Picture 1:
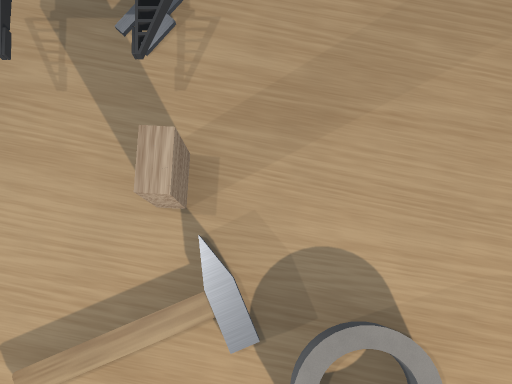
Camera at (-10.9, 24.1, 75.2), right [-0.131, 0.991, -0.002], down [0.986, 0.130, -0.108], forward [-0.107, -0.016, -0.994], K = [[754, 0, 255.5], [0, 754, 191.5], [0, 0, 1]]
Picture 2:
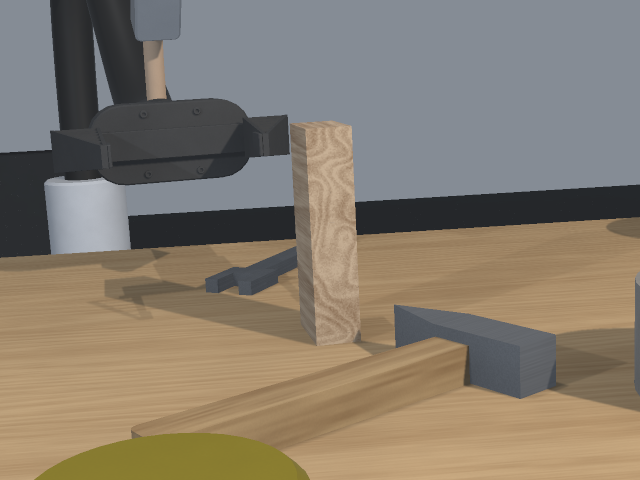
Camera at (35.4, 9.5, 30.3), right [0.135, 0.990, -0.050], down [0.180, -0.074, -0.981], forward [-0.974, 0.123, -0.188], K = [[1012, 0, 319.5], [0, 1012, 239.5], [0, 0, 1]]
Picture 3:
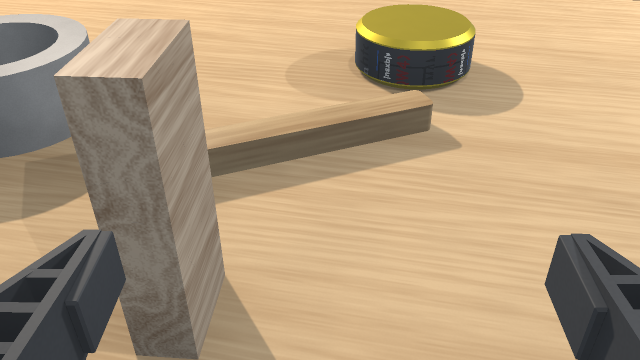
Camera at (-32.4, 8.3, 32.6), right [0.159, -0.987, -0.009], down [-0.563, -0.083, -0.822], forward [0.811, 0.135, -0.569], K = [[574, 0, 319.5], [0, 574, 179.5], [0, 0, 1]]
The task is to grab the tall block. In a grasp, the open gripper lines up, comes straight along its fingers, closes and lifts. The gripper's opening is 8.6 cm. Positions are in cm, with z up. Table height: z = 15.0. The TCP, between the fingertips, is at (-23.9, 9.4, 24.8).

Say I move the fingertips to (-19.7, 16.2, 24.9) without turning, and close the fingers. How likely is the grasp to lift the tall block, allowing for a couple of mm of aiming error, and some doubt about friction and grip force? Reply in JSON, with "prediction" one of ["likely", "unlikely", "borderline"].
{"prediction": "borderline"}

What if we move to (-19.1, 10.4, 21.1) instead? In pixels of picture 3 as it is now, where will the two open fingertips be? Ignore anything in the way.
(182, 235) and (463, 237)

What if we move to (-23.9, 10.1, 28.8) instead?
(33, 69) and (563, 70)

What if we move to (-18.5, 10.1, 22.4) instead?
(194, 193) and (479, 195)

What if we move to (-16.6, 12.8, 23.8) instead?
(129, 115) and (396, 116)

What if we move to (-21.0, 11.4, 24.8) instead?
(98, 168) and (447, 170)

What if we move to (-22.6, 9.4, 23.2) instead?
(159, 266) and (526, 270)

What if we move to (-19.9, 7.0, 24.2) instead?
(280, 177) and (618, 179)
